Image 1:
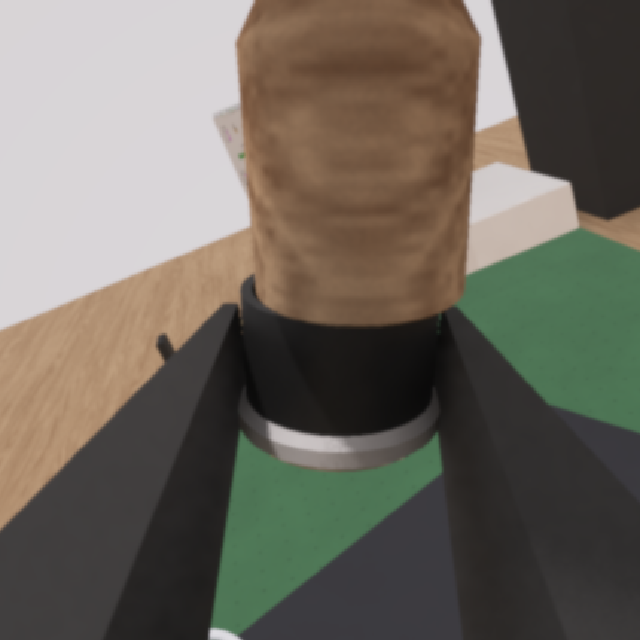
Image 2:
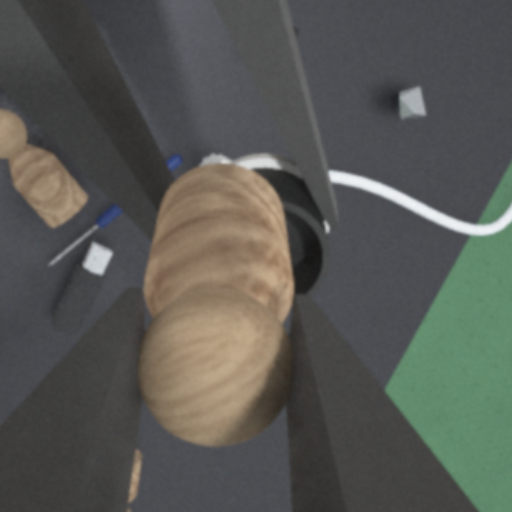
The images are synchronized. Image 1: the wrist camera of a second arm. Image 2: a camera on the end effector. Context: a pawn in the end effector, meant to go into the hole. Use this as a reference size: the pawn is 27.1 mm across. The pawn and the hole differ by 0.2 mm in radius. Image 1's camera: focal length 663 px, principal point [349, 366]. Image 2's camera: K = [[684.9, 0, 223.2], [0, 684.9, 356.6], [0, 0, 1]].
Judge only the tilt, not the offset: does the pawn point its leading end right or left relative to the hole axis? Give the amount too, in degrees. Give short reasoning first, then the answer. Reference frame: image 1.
Leading end at [360, 288]
30 mm back along its center line: [357, 31]
If it were straight, that would be at [366, 32]
The difference has a component of 8.8 px left
At about 8.98 px/mm, that's 8.8 / 8.98 = 1.0 mm
Its rear end leans asin(1.0 / 30) = 2° that way, so its leading end points right
Final answer: right, 2°
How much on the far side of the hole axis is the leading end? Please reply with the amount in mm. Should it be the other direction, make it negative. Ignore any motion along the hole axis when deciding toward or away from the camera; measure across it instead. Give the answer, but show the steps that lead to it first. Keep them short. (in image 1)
Image 1: leading end at [360, 288], hole at [340, 286]
Image 2: leading end at [221, 223], hole at [263, 260]
Let g be the gap along the axis, d the offset away from image 1's camera, and s the offset to the right in image 1
s ≈ 2.8 mm
In image 1 it looks -0.2 mm out along the axis: 0.95 g + 0.32 d = -0.2
In image 2 it looks -8.3 mm out along the axis: 0.49 g + 0.79 d + 0.37 s = -8.3
Solving: g = 4.8 mm, d = -14.8 mm
Final answer: -14.8
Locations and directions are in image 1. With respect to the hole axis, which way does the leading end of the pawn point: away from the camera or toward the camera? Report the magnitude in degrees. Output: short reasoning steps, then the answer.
If it were straight, the pawn would be seen about 71° from end-on
It's seen about 70° from end-on
Its rear end leans 71 - 70 = 1° toward the camera, so its leading end points away from the camera
Final answer: away, 1°
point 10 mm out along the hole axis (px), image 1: [341, 222]
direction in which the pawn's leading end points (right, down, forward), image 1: [0.02, 0.89, 0.45]
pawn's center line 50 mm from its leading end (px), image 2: [216, 359]
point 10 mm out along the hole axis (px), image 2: [264, 283]
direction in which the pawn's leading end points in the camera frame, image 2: [0.01, -0.58, 0.81]
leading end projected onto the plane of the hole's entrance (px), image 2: [222, 213]
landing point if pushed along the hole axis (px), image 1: [359, 322]
